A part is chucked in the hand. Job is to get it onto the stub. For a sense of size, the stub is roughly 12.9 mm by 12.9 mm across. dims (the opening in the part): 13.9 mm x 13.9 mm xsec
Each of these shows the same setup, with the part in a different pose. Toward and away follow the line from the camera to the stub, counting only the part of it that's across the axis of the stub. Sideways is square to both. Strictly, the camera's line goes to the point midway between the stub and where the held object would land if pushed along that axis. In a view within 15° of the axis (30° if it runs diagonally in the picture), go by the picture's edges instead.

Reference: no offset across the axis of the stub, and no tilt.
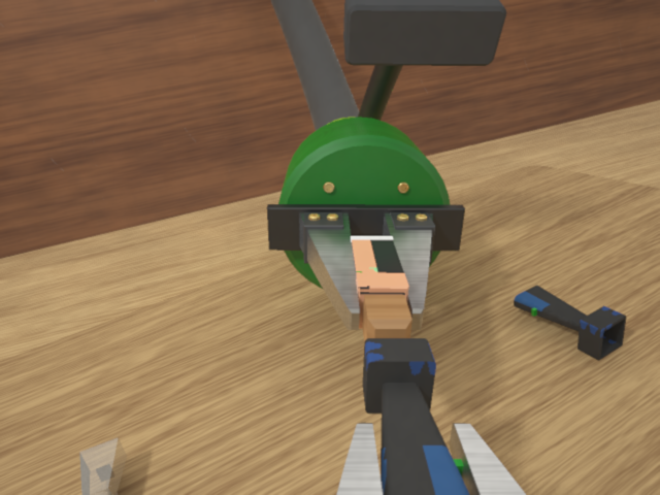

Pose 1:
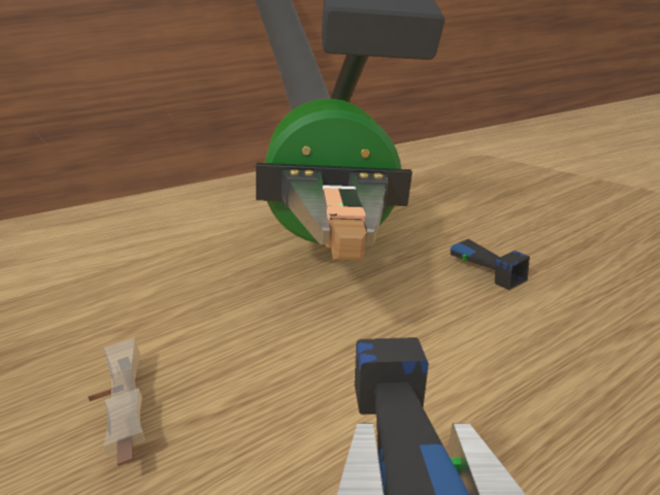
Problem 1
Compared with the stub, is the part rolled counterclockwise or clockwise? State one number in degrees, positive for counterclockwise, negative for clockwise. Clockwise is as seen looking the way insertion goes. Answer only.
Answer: 3.2
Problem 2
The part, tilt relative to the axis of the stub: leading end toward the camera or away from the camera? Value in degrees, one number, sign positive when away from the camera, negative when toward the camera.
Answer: 0.0
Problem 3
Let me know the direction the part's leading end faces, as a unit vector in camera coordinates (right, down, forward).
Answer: [-0.06, -0.41, 0.91]

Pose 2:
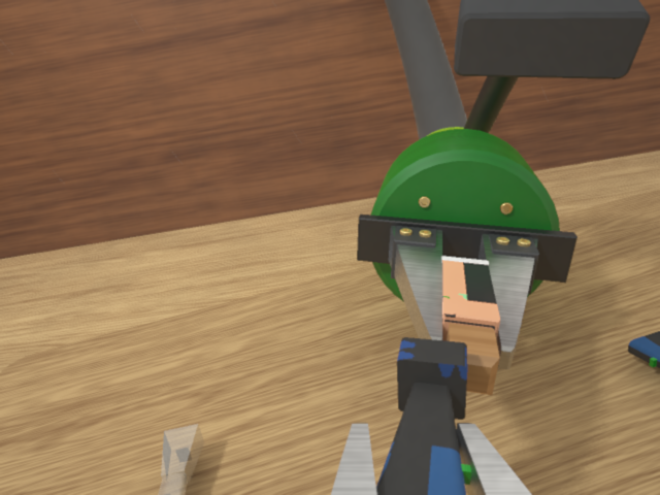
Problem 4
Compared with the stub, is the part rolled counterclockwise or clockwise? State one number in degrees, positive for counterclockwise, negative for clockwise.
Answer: 5.4
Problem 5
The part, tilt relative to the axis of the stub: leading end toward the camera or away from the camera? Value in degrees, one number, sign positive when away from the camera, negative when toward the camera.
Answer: -0.1
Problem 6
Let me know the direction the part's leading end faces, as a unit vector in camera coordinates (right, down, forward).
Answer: [0.27, -0.39, 0.88]

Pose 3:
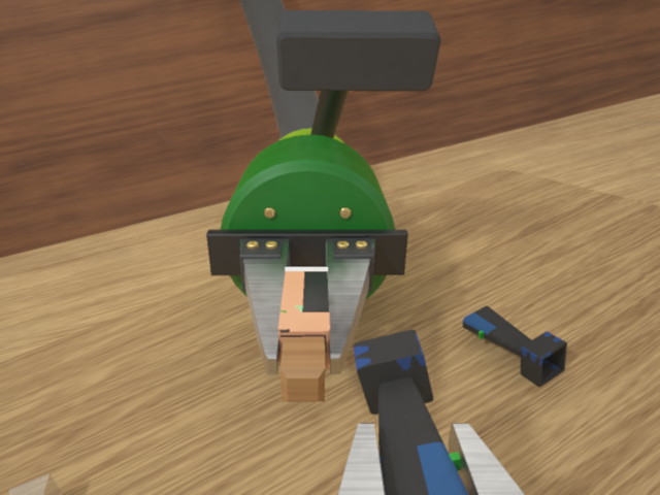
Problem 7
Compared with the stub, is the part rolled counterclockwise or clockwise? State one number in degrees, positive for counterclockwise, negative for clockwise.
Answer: 15.9
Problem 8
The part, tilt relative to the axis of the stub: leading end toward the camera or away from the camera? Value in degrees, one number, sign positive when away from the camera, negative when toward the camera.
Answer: -2.1
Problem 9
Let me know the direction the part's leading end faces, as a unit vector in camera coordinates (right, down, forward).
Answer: [-0.03, -0.46, 0.89]

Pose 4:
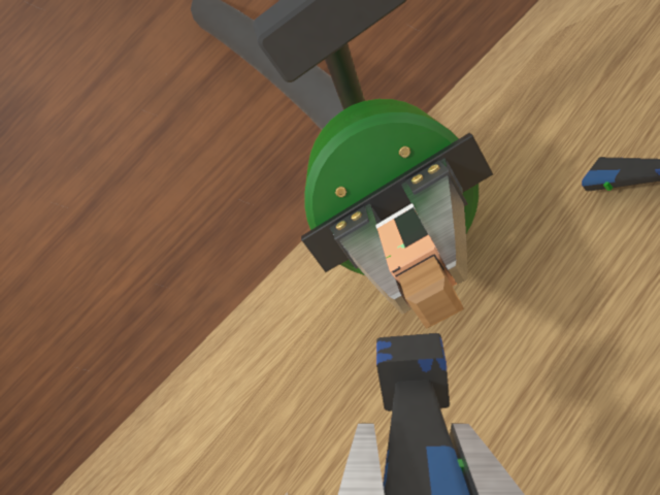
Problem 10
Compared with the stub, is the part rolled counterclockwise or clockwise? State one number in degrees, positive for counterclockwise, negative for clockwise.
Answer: -23.0
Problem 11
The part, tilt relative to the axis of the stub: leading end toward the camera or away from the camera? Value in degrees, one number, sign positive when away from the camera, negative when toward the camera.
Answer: -1.3
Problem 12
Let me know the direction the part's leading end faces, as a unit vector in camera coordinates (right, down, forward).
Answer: [0.10, -0.46, 0.88]

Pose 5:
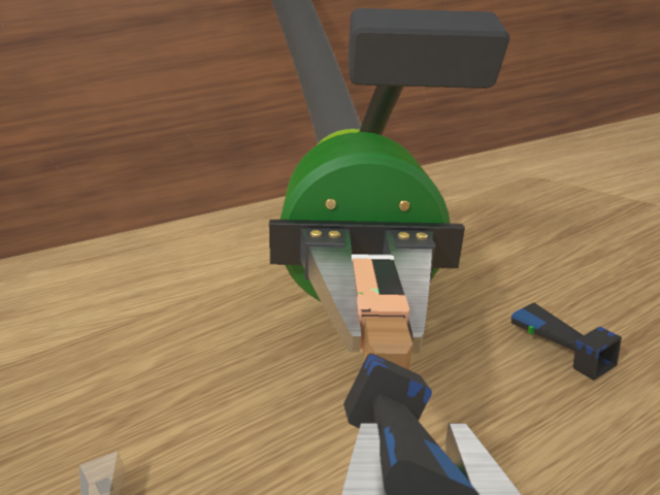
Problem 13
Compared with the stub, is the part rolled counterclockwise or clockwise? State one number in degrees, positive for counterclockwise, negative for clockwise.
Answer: -25.2
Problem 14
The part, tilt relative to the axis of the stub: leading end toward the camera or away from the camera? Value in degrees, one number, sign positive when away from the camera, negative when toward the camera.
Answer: 18.4
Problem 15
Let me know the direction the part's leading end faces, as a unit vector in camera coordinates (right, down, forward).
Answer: [-0.07, -0.07, 0.99]

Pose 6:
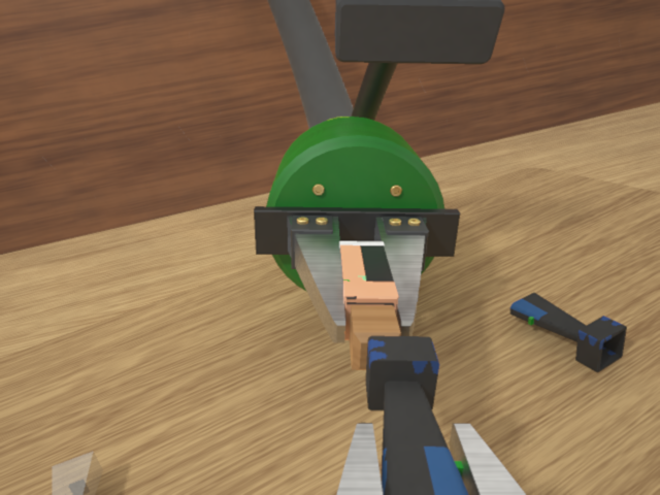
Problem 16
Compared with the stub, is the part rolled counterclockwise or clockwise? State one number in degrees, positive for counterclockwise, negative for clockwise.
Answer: 0.5
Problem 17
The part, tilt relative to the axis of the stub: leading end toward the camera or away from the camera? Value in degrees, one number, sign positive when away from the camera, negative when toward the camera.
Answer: -1.7
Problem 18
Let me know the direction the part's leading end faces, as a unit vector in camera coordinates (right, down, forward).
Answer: [0.02, -0.44, 0.90]

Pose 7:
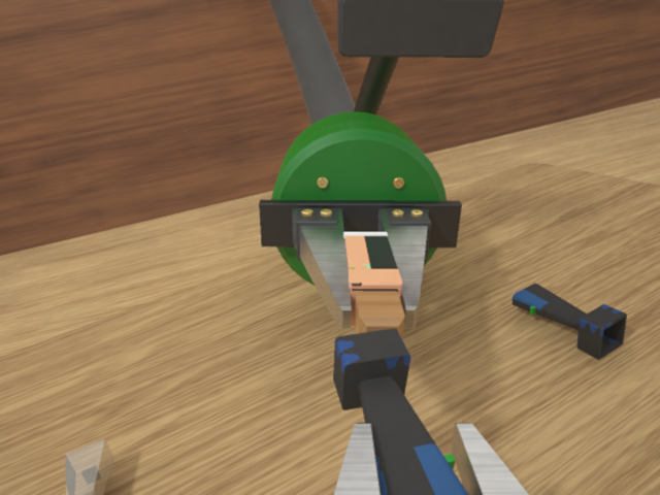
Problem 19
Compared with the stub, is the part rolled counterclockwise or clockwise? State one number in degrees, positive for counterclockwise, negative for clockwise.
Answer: 0.0
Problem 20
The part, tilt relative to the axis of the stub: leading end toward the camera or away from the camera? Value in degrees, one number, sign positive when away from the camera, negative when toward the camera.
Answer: -10.3
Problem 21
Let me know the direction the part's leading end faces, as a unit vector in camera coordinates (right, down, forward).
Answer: [-0.22, -0.52, 0.83]
